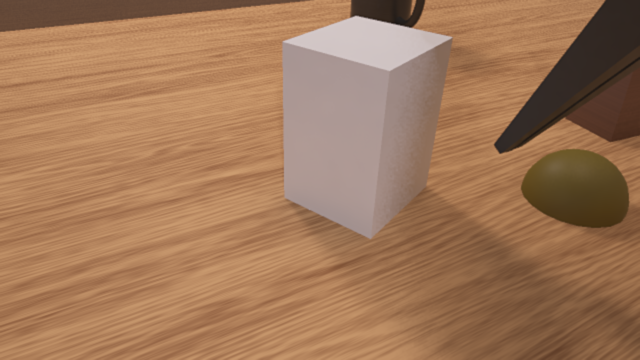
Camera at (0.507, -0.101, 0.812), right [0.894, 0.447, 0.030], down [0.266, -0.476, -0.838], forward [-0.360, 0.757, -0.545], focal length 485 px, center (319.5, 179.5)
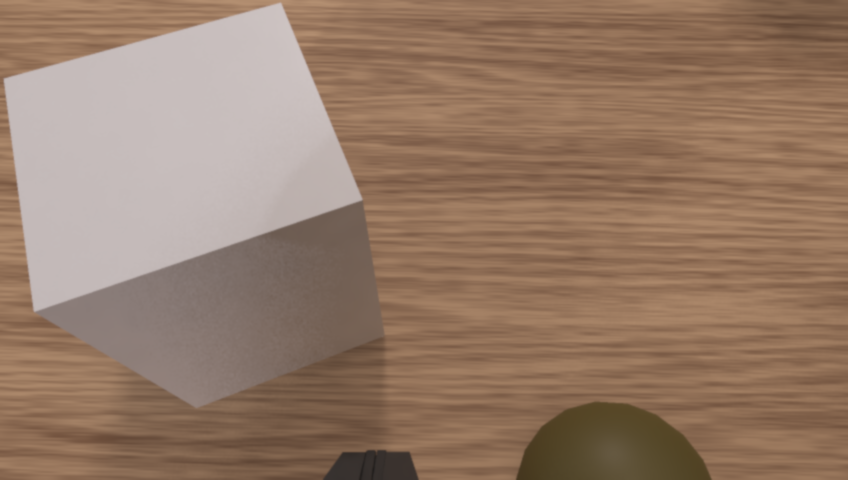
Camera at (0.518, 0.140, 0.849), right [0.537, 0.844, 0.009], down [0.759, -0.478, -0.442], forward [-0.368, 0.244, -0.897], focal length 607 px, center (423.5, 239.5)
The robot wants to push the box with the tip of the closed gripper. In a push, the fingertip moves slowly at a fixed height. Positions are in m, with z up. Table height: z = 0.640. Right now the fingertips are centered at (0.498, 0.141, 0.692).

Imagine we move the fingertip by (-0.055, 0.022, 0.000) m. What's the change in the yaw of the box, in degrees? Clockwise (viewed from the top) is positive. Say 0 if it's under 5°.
-17

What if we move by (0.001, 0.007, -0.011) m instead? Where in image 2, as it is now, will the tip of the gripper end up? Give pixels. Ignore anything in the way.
(405, 454)

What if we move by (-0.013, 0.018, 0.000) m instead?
(411, 375)

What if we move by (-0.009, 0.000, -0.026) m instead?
(367, 444)

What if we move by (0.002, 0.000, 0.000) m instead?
(380, 467)
